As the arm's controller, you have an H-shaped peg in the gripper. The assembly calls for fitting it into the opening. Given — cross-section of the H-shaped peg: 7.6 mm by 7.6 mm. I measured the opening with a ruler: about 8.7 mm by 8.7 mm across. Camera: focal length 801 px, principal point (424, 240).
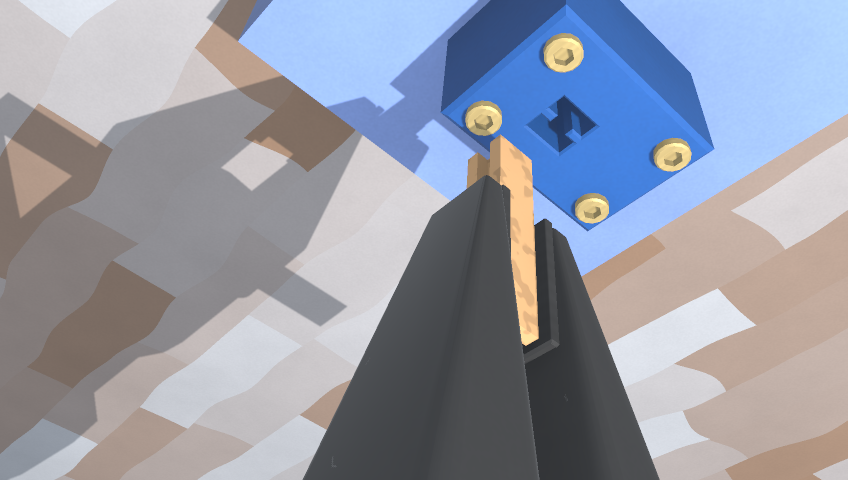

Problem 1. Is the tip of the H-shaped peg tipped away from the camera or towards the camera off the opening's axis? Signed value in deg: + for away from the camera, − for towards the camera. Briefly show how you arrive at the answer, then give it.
If it were straight, the H-shaped peg would be seen about 38° from end-on
It's seen about 38° from end-on
Its rear end leans 38 - 38 = 0°
Final answer: 0
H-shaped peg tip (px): (499, 160)
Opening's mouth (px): (561, 126)
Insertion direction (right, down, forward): [0.07, -0.69, 0.72]
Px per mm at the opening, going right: 5.7
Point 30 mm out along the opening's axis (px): (571, 242)
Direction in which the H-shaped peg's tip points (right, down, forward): [0.07, -0.69, 0.72]
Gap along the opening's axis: 9.9 mm
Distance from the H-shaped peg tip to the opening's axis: 10.9 mm
